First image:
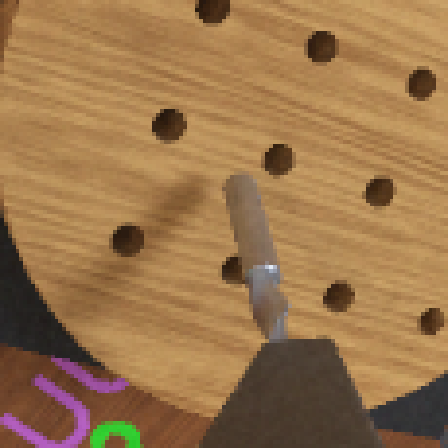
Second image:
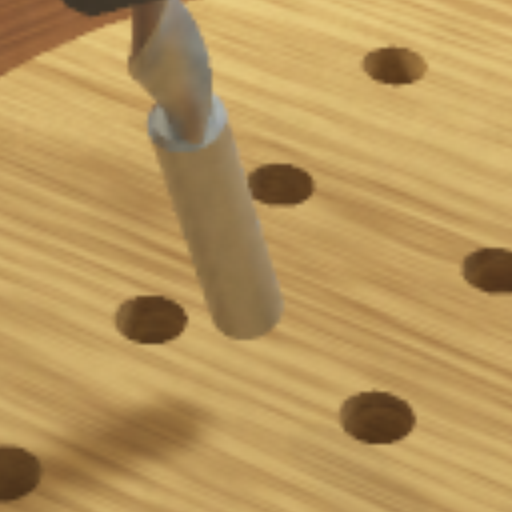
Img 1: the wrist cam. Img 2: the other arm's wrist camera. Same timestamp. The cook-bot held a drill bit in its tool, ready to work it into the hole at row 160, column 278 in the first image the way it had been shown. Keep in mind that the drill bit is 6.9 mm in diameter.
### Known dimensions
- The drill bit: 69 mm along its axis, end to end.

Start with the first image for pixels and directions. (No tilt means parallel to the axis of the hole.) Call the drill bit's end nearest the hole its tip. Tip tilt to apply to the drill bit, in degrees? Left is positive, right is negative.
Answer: +9°

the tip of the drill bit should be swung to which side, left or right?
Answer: left

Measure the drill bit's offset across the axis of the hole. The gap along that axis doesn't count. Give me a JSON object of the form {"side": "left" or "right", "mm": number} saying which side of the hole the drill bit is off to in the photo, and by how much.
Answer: {"side": "left", "mm": 12.5}

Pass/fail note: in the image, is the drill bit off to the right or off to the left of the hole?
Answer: Off to the left

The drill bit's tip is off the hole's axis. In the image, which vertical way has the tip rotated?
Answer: Up

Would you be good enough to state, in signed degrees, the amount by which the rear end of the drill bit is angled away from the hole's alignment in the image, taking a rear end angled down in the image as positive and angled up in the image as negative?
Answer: +17°
